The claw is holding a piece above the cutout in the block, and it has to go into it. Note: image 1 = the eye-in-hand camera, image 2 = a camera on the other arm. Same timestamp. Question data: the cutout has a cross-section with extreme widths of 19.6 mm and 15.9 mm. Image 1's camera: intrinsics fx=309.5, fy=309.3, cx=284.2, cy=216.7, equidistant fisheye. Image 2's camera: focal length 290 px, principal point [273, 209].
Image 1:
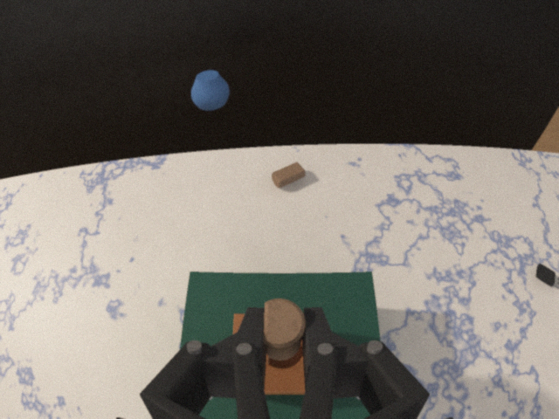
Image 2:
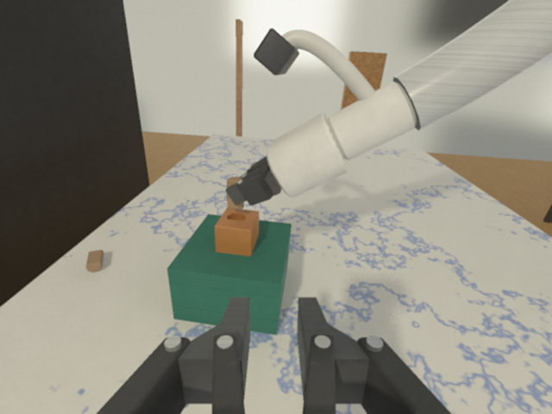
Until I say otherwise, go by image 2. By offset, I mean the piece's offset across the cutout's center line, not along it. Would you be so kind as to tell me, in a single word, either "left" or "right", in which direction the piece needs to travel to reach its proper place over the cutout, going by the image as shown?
right
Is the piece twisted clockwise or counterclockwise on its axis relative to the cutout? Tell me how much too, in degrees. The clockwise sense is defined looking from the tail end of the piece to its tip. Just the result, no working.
0 degrees
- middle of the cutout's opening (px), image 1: [282, 347]
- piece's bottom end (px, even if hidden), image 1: [280, 340]
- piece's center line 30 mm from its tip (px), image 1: [279, 322]
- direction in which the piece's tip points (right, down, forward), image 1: [0.00, 0.57, 0.82]
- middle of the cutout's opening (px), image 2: [236, 217]
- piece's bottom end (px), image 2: [235, 207]
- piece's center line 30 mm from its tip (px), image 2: [235, 180]
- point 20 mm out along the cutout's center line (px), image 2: [236, 199]
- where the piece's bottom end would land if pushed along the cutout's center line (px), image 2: [235, 217]
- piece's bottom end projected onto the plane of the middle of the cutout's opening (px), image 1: [280, 346]
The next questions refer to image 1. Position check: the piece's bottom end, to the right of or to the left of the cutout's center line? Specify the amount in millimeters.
left, 0.9 mm
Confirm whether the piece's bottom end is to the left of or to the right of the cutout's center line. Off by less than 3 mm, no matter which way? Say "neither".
neither
